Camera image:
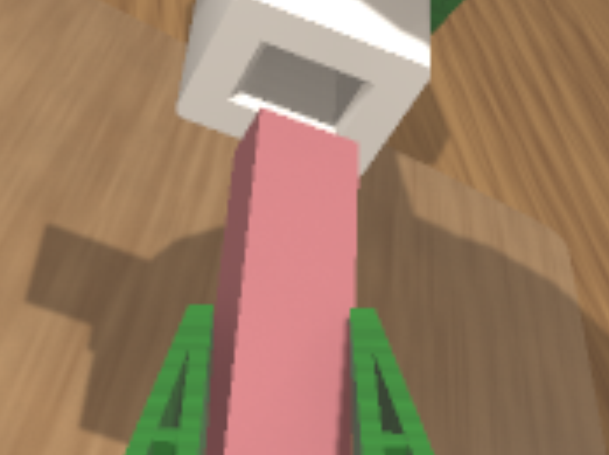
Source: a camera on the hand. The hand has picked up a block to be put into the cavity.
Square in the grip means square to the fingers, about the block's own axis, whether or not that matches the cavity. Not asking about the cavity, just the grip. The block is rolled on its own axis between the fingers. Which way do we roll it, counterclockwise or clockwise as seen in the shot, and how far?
Counterclockwise, 23°

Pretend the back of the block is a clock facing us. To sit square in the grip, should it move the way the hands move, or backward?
It should move backward, 23°.

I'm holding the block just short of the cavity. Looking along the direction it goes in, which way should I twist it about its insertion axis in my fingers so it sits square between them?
Counterclockwise
